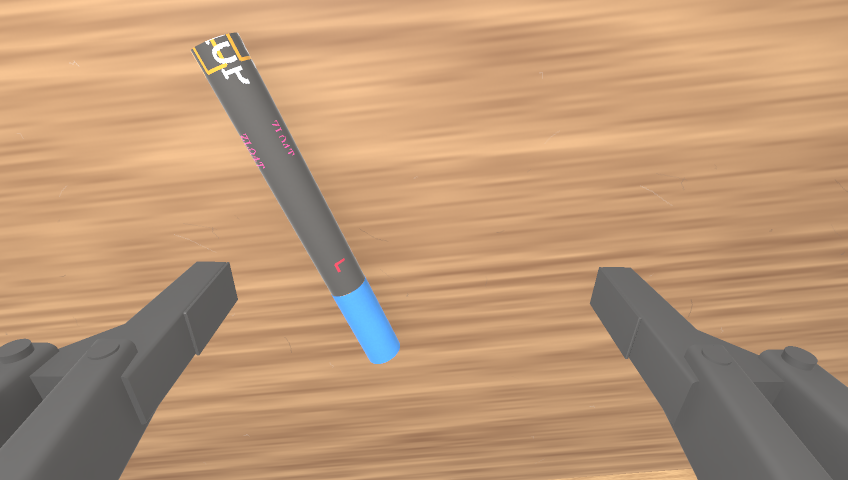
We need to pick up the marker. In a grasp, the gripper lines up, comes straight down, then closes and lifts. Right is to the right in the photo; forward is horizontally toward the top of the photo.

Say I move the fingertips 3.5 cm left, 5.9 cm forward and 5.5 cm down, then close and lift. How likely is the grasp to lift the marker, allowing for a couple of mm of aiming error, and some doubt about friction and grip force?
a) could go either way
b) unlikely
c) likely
a

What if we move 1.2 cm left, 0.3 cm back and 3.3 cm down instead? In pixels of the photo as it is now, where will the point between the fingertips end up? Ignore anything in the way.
[381, 237]

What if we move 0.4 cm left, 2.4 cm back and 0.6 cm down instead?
[404, 339]

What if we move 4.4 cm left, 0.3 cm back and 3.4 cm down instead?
[287, 238]

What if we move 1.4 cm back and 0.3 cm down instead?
[416, 319]
